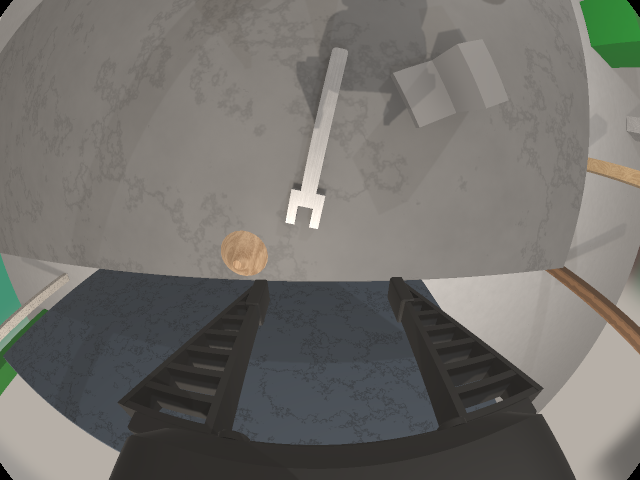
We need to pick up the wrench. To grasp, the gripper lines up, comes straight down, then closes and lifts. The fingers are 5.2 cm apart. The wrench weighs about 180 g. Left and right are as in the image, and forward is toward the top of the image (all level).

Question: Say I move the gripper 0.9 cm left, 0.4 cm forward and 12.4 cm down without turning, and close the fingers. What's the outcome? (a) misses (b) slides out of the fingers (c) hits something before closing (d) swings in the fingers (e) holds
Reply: a

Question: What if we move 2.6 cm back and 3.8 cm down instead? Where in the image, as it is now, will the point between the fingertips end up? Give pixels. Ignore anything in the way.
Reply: [326, 291]

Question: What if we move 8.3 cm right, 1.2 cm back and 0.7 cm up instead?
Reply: [489, 308]

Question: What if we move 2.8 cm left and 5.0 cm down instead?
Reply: [280, 244]

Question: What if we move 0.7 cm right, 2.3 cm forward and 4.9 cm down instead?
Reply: [338, 207]
